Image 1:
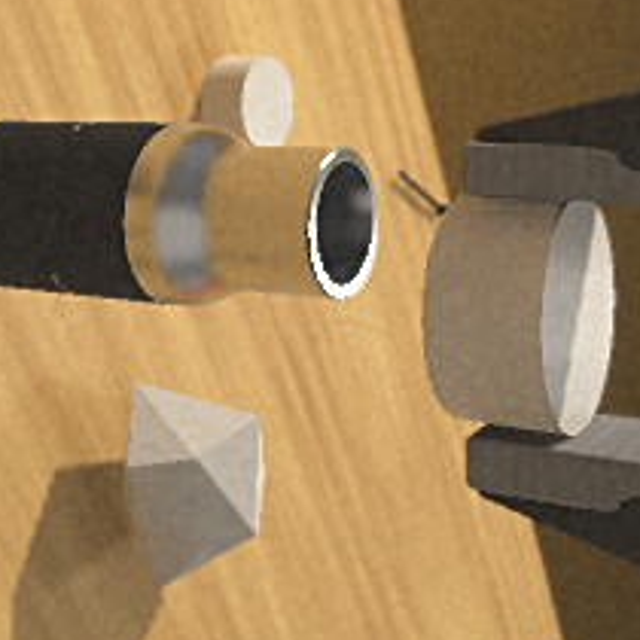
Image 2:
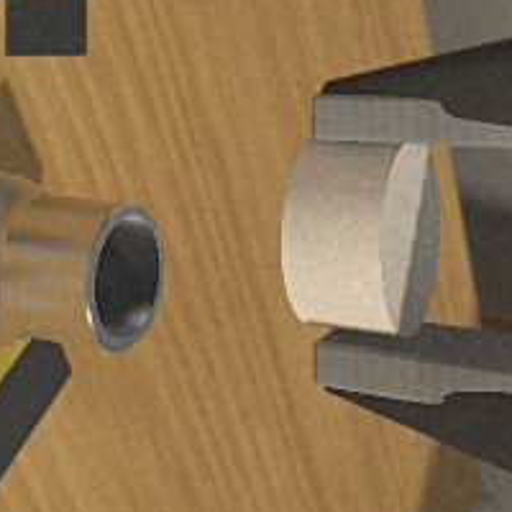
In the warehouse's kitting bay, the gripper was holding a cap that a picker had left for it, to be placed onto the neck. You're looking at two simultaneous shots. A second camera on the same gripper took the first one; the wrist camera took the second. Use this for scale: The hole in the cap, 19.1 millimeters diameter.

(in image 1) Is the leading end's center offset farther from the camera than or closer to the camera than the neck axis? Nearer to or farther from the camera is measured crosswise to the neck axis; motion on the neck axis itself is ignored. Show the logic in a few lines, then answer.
Image 1: leading end at (466, 302), neck at (345, 223)
Image 2: leading end at (317, 227), neck at (128, 276)
Let g be the gap along the axis, d the offset away from image 1's camera, and s the offset downward in image 1
s ≈ 7.7 mm
In image 1 it looks 12.8 mm out along the axis: 0.89 g + 0.46 d - 0.01 s = 12.8
In image 2 it looks 22.3 mm out along the axis: 0.85 g - 0.52 d - 0.05 s = 22.3
Solving: g = 20.1 mm, d = -10.8 mm
Answer: Closer
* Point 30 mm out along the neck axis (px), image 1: (594, 237)
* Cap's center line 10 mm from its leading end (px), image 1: (561, 311)
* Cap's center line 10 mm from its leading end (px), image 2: (397, 235)
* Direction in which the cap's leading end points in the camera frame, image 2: [-0.86, 0.01, 0.52]
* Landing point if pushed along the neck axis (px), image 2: (175, 214)
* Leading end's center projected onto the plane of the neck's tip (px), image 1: (297, 287)

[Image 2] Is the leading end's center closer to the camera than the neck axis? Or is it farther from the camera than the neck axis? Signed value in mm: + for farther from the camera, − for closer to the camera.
10.1

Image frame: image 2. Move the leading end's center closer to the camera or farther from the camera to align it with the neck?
Closer
